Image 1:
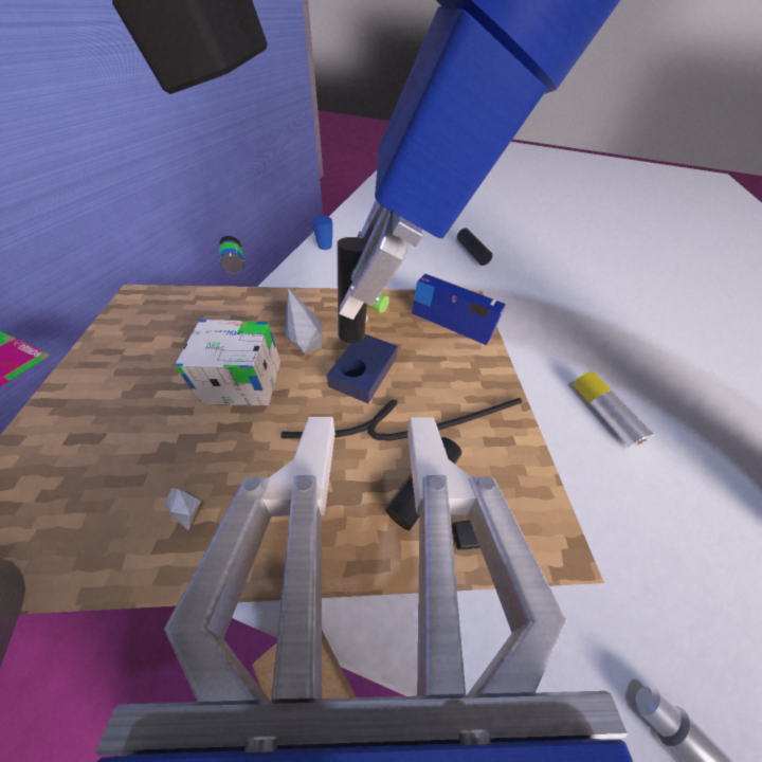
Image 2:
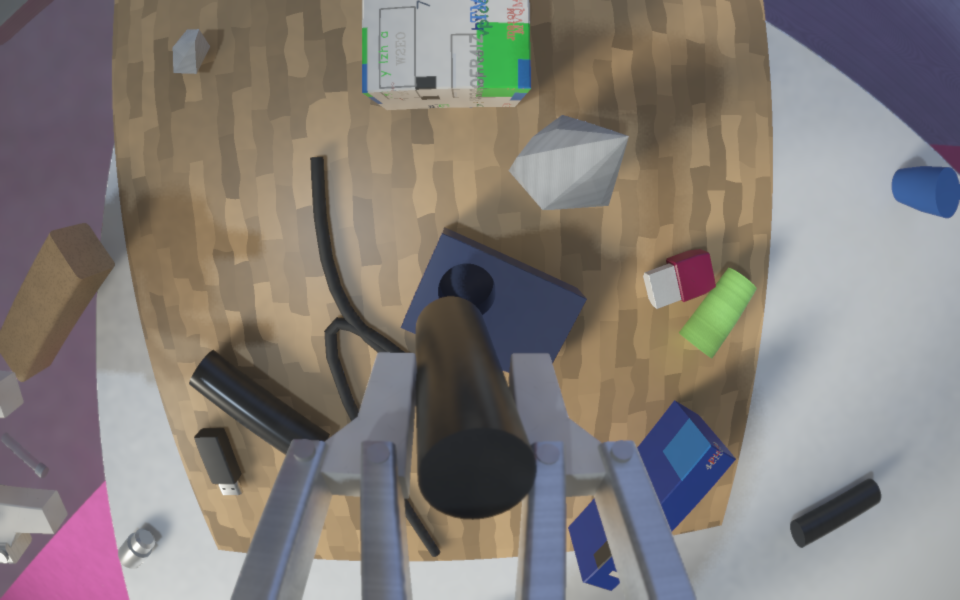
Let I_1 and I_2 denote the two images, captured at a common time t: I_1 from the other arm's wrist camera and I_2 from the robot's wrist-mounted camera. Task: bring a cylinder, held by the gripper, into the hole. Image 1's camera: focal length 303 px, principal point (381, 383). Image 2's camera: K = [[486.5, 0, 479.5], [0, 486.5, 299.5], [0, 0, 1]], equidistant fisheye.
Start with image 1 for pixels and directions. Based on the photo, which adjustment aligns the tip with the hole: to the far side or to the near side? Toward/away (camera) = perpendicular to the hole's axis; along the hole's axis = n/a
far side
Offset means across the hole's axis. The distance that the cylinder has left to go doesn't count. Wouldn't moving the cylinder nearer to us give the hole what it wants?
No
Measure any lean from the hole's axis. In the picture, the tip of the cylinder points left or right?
left
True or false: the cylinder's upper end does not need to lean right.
true
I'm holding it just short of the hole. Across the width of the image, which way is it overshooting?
To the left.
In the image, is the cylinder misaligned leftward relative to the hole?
Yes
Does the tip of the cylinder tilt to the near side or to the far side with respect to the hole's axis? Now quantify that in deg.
5° to the near side
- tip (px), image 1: (351, 334)
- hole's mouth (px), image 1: (353, 367)
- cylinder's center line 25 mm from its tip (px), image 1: (352, 306)
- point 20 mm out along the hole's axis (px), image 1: (352, 352)
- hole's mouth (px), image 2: (466, 291)
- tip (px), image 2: (450, 329)
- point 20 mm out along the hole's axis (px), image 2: (467, 306)
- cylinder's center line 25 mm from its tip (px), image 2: (457, 366)
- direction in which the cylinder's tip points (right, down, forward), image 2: [-0.12, -0.32, 0.94]
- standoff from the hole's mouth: 45.3 mm
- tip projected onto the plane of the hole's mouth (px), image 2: (453, 291)
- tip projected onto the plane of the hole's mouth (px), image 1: (352, 372)
